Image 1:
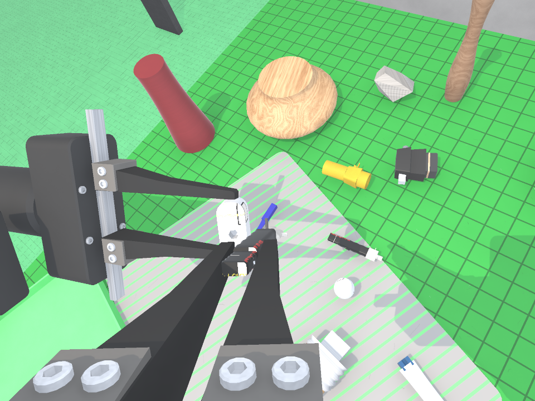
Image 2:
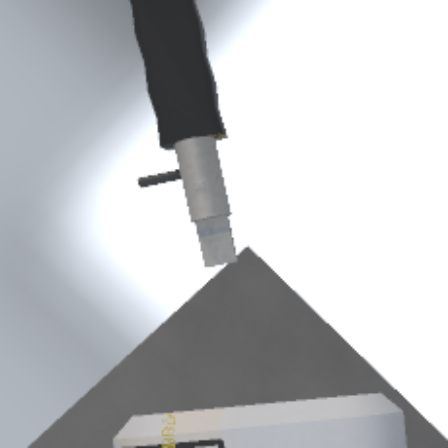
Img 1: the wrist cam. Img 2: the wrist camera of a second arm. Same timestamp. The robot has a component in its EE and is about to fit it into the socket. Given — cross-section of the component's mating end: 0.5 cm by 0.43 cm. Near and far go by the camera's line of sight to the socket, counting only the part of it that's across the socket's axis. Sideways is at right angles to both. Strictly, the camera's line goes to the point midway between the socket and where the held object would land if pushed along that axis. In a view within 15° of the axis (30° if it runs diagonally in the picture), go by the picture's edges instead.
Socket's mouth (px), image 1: [233, 234]
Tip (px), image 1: [273, 230]
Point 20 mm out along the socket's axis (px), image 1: [226, 247]
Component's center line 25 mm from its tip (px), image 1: [261, 242]
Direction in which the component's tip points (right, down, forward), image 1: [0.22, -0.13, 0.97]
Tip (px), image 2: [221, 264]
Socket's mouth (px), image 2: [275, 402]
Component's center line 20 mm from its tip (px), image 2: [188, 115]
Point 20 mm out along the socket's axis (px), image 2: [259, 226]
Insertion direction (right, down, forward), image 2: [0.09, 0.99, -0.05]
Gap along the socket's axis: 18.9 mm
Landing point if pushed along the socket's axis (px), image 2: [234, 406]
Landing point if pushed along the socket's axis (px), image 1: [275, 219]
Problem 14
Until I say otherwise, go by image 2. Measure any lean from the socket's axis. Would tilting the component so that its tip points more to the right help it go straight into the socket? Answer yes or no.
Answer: no
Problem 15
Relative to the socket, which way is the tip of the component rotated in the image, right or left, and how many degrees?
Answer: Right, 7.2 degrees
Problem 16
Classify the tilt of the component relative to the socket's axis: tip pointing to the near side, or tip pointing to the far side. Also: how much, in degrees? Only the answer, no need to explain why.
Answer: 6.8 deg to the far side
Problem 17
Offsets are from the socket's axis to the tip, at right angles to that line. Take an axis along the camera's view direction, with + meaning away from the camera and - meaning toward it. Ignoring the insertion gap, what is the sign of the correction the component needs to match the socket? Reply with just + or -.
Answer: -
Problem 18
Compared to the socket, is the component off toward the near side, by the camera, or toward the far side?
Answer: Toward the far side, 24.7 mm.
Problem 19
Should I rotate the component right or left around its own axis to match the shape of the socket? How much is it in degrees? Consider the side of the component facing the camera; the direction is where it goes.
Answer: 0.0 deg
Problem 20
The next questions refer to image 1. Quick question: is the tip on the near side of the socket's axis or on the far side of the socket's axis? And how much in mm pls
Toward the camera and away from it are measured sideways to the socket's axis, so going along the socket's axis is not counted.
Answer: 17.2 mm to the near side
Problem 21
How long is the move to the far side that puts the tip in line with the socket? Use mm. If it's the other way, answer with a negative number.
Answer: 17.2
